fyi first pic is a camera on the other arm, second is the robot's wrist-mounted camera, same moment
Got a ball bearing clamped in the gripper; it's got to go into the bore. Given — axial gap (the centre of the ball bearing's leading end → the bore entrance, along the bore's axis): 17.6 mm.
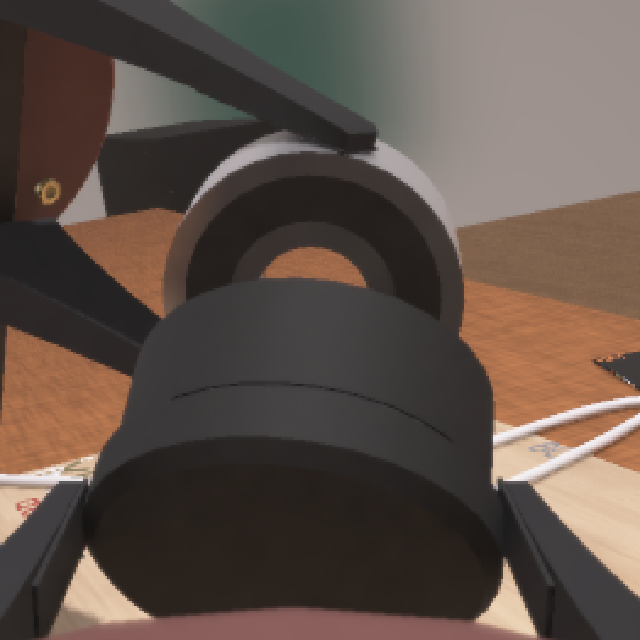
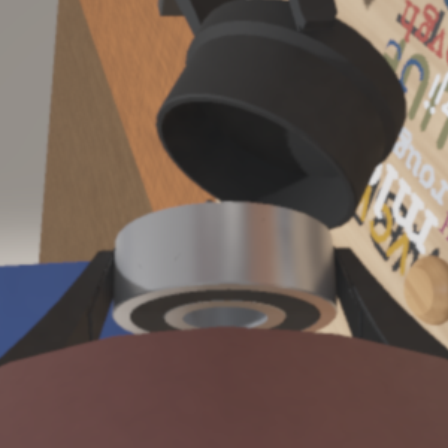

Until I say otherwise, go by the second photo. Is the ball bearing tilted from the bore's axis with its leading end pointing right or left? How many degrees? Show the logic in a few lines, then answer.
Leading end at [224, 247]
10 mm back along its center line: [224, 300]
If it were straight, that would be at [199, 294]
The difference has a component of 25.1 px right
At about 5.67 px/mm, that's 25.1 / 5.67 = 4.4 mm
Its back end leans asin(4.4 / 10) = 26° that way, so its leading end points left
=> left, 26°
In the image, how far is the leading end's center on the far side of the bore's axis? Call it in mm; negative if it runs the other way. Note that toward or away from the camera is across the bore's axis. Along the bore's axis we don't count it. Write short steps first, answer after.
The second photo: leading end at [224, 247], bore at [252, 170]
The first photo: leading end at [312, 302], bore at [313, 400]
Let g be the gap along the axis, d the offset away from the second photo's camera, and s the offset to the right in the second photo
s ≈ 2.1 mm
In the second photo it looks 14.6 mm out along the axis: 0.89 g + 0.45 d = 14.6
In the first photo it looks -2.1 mm across the axis (right is positive): 0.99 d + 0.14 s = -2.1
Solving: g = 17.6 mm, d = -2.4 mm
=> -2.4
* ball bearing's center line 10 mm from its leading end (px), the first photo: [317, 275]
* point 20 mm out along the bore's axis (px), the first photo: [331, 278]
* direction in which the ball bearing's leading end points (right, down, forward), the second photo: [0.00, -0.93, 0.38]
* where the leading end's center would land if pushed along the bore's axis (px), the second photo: [264, 170]
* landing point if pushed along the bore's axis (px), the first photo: [295, 409]
